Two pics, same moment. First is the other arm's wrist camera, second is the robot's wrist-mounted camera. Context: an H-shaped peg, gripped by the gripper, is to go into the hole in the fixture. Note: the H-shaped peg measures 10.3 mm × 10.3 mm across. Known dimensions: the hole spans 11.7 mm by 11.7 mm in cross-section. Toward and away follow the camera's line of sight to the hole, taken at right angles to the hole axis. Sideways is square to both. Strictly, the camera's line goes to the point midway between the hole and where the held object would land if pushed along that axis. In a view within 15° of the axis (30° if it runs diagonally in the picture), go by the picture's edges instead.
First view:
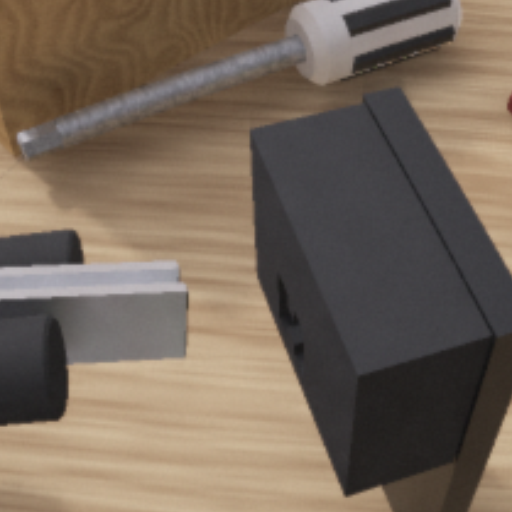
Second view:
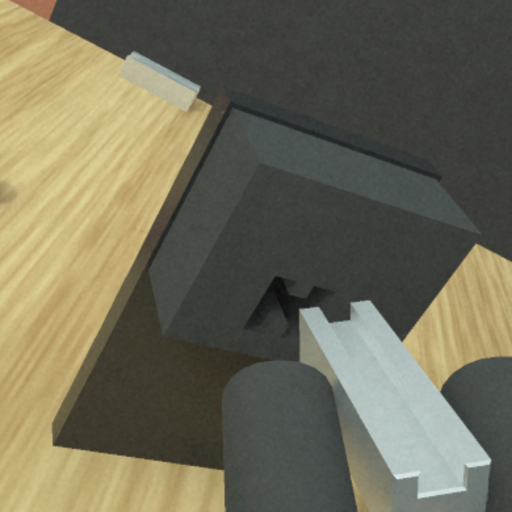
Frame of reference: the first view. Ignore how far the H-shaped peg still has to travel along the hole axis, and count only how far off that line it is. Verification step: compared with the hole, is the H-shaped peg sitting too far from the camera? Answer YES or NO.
NO

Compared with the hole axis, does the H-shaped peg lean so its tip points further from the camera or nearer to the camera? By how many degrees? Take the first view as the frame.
Further, 5°

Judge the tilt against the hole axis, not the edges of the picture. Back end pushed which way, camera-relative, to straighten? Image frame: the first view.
Away from the camera.

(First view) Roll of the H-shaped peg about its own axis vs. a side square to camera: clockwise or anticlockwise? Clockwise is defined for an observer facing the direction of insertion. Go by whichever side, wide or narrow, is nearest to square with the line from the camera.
Clockwise

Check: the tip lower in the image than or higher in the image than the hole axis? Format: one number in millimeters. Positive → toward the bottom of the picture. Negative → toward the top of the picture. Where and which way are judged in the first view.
-7

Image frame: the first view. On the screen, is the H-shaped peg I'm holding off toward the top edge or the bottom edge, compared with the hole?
top

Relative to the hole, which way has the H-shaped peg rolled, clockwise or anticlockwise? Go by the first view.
Anticlockwise

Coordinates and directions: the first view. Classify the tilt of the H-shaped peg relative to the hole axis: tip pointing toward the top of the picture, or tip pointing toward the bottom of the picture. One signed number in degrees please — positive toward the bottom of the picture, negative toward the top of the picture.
13

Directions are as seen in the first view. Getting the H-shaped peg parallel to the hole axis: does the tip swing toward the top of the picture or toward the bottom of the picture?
Up
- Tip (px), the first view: (181, 308)
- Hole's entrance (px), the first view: (290, 325)
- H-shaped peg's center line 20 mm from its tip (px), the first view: (40, 315)
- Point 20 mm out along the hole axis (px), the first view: (161, 361)
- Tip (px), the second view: (334, 335)
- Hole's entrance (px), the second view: (288, 310)
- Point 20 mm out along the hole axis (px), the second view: (328, 401)
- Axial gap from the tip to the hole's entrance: 15 mm
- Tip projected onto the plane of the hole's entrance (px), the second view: (302, 268)
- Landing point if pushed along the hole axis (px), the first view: (285, 280)

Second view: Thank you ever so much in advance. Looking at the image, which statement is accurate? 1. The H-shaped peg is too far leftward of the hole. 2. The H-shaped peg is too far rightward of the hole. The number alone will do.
2

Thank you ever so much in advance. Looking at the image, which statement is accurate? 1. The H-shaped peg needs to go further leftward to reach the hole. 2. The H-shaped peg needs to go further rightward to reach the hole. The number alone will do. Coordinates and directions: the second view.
1
